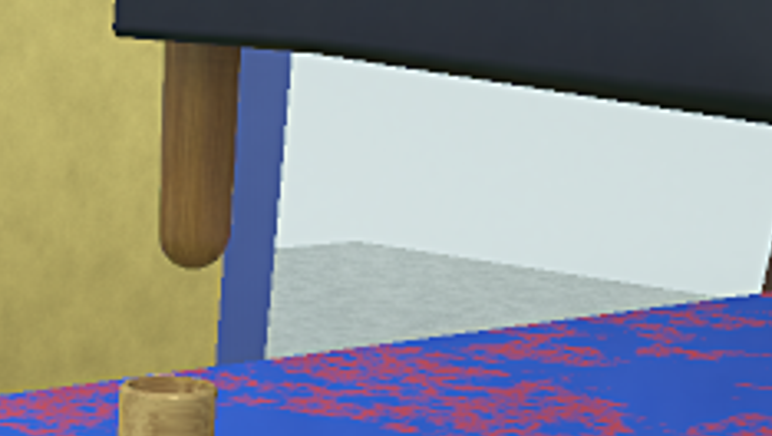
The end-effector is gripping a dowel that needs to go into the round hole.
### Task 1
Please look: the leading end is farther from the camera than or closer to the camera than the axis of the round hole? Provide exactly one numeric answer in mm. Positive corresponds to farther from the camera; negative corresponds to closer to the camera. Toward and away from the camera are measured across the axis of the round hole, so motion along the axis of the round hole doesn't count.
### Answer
4.8
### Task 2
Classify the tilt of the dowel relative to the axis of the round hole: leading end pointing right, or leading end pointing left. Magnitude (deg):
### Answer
1° right
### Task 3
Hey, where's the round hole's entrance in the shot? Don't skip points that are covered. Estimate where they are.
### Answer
[168, 385]
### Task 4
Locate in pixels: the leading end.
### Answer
[192, 268]
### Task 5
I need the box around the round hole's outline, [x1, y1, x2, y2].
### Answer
[129, 376, 208, 393]
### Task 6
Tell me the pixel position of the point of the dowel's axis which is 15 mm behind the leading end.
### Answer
[198, 147]
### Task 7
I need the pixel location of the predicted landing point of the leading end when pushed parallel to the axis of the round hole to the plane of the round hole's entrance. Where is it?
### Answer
[185, 378]
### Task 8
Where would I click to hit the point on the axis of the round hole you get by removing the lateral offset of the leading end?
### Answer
[175, 273]
